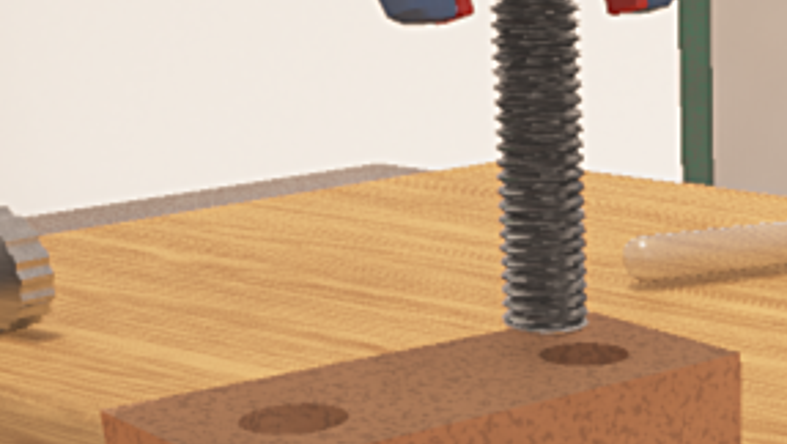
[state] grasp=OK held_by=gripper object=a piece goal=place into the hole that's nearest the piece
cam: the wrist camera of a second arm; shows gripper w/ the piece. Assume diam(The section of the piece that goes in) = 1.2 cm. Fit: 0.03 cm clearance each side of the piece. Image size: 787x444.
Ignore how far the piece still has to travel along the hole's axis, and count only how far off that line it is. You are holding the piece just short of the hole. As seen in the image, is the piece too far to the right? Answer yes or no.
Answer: No
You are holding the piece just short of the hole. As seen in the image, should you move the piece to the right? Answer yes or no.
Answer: Yes
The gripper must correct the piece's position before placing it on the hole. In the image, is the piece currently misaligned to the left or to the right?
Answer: To the left
